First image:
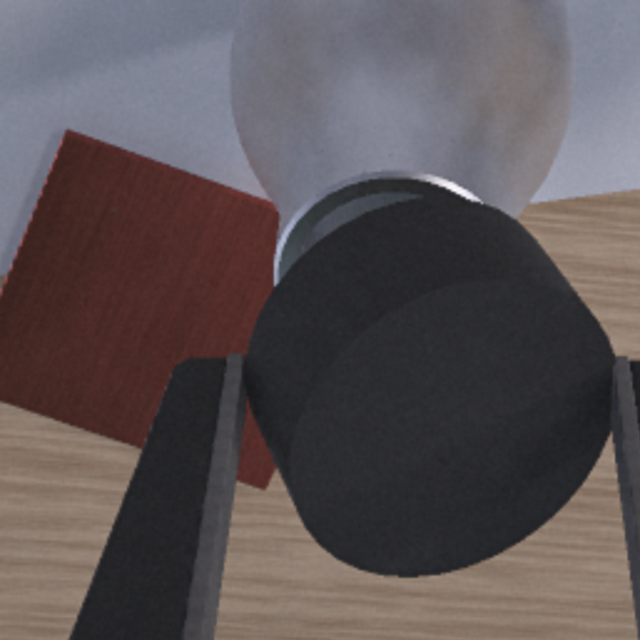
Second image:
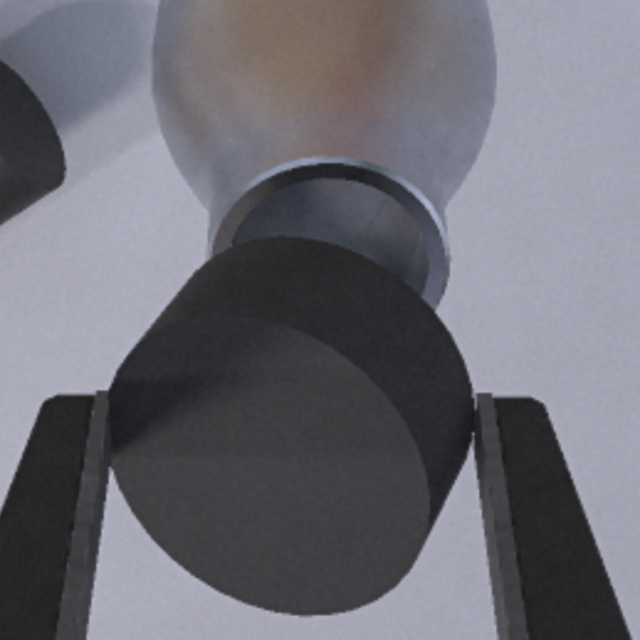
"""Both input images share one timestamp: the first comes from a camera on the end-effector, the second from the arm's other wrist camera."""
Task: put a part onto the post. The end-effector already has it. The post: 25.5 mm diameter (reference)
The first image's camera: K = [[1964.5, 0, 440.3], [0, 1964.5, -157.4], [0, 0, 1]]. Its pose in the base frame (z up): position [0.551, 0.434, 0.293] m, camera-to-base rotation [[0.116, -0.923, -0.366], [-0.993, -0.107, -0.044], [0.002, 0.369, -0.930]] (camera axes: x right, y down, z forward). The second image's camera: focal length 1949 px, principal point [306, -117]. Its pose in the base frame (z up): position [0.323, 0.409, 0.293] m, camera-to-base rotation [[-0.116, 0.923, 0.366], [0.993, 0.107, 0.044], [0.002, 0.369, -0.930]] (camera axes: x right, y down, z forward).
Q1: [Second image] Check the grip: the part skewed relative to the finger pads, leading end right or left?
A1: right
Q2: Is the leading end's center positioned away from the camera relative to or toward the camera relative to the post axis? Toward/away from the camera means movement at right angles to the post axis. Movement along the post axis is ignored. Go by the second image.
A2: away
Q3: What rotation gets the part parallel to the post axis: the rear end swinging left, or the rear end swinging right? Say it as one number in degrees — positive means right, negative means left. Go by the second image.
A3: 21
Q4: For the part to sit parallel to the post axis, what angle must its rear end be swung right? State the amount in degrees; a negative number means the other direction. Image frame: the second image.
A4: 21
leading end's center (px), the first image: [404, 340]
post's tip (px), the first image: [395, 279]
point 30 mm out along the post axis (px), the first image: [388, 470]
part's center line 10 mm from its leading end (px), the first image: [441, 402]
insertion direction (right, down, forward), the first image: [0.00, -0.37, 0.93]
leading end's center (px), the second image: [318, 381]
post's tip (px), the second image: [328, 266]
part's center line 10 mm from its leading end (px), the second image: [279, 440]
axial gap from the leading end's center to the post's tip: 15.1 mm
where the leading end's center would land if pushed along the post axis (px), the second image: [316, 293]
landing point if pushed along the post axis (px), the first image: [406, 252]
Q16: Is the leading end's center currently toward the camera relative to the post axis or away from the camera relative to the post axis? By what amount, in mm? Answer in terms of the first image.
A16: toward, 3.3 mm
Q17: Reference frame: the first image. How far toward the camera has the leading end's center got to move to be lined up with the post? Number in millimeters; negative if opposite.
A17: -3.3
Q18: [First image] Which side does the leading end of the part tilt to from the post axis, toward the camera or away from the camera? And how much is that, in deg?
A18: 0°
